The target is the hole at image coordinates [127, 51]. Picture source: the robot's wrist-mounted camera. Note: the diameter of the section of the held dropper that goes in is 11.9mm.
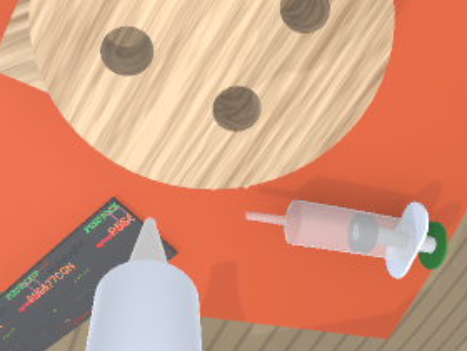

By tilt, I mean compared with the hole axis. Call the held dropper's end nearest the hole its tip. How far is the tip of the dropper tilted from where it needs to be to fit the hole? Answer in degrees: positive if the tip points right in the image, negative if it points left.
+3.0°
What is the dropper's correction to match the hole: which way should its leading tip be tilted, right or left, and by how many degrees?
Left, 3.0 degrees
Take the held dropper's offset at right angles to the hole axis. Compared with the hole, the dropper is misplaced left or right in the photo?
Right
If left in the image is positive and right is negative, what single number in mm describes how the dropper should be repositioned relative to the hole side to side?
+3.2 mm
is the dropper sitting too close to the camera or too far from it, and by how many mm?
too far from the camera, 32.3 mm
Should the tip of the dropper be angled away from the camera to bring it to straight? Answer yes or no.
no
